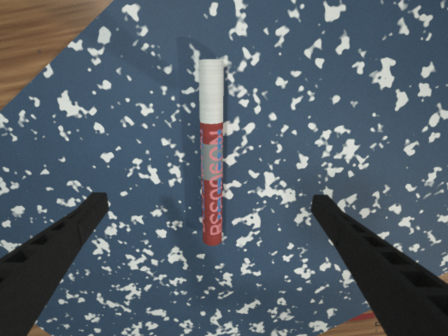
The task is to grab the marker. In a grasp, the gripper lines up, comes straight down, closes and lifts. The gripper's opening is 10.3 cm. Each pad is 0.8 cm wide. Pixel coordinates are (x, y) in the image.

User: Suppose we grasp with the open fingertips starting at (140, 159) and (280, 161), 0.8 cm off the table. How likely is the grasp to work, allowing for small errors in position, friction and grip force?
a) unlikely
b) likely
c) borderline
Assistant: b
